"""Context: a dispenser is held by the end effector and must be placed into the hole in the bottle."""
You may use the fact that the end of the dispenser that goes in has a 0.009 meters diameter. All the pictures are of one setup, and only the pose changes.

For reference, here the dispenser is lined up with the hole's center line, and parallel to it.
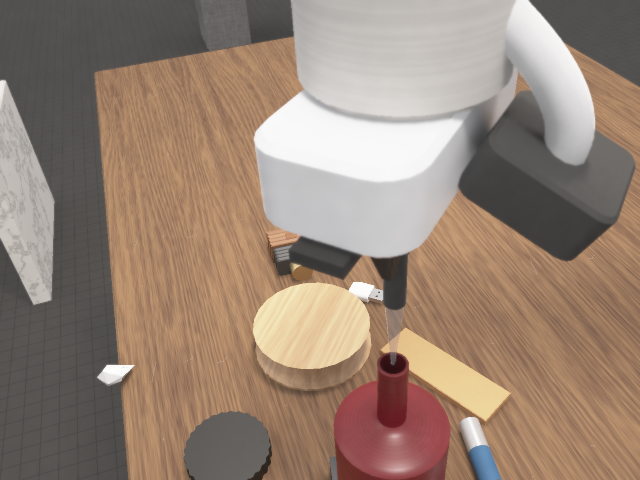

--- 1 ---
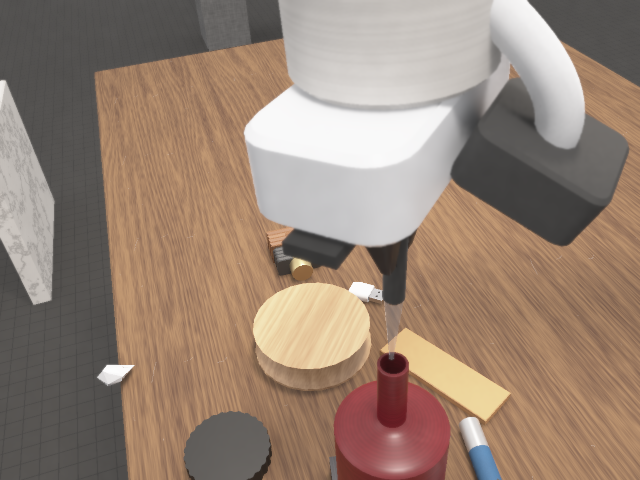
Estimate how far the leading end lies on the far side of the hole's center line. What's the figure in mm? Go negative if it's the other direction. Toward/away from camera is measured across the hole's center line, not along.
1.5
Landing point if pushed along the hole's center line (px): (391, 361)
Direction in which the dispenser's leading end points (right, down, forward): [0.05, 0.77, 0.64]

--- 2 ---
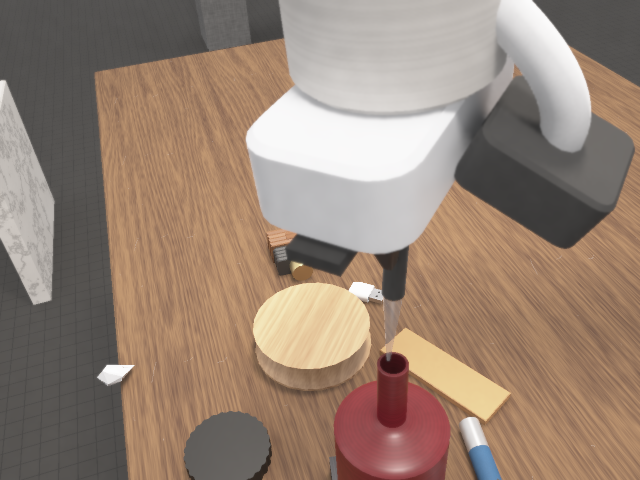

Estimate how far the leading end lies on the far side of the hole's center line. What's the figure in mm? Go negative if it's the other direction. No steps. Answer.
-1.2
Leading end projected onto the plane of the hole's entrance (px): (388, 365)
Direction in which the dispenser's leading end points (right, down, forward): [0.02, 0.80, 0.60]

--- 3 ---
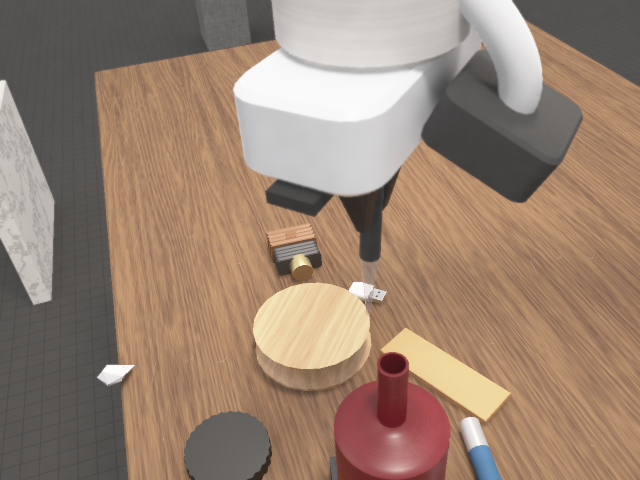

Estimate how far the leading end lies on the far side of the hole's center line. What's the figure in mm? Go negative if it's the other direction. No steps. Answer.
29.4
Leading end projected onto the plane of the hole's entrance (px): (368, 318)
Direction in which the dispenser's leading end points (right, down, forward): [0.03, 0.74, 0.67]

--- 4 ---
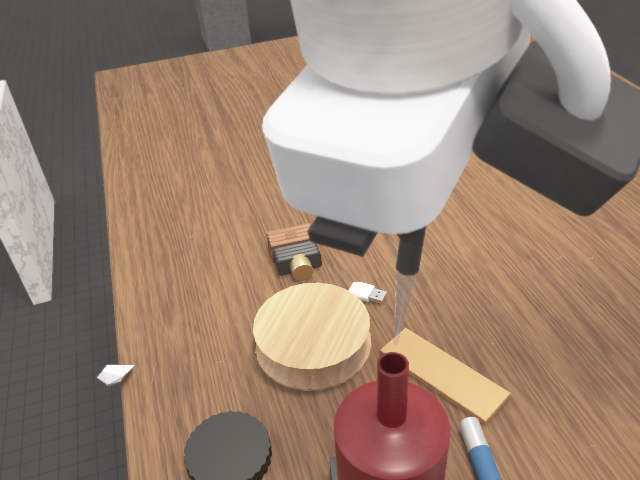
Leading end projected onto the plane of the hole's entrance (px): (394, 363)
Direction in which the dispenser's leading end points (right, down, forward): [-0.06, 0.86, 0.50]

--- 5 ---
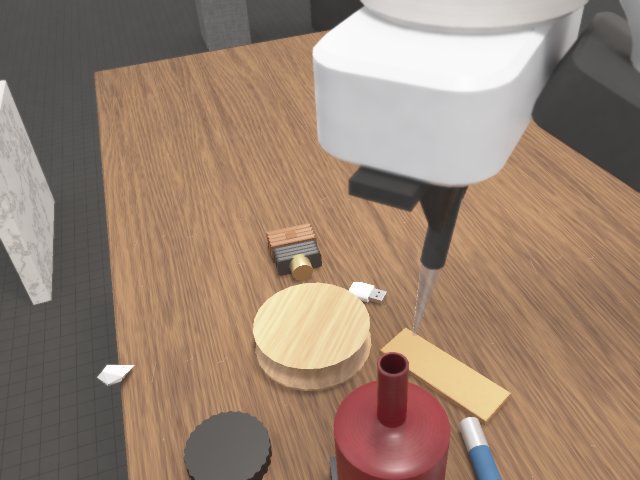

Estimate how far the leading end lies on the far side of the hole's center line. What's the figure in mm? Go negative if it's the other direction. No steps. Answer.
-4.3
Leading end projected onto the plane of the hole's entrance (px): (412, 372)
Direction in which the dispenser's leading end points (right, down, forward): [-0.08, 0.80, 0.60]

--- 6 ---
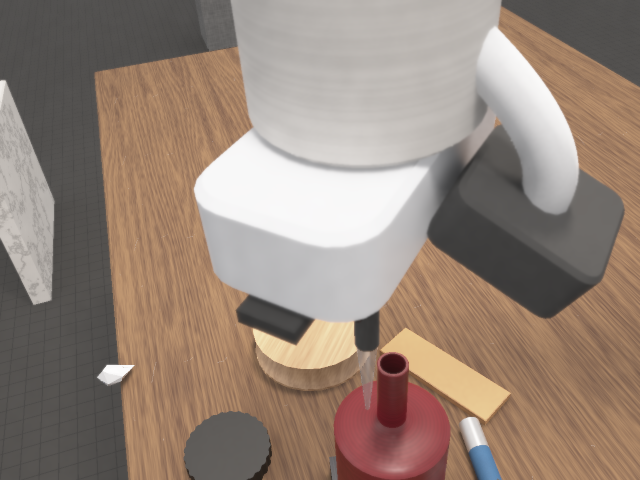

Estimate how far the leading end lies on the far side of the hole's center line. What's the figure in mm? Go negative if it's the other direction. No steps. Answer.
-28.1
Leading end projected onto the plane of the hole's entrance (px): (367, 411)
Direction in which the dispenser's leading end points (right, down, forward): [0.05, 0.80, 0.60]

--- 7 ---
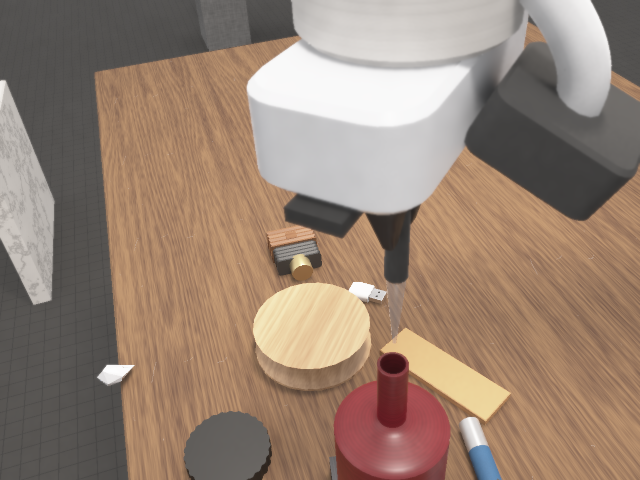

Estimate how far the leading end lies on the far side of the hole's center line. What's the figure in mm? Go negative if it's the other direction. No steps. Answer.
-1.4
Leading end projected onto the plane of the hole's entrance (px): (393, 366)
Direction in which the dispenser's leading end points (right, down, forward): [0.06, 0.77, 0.63]
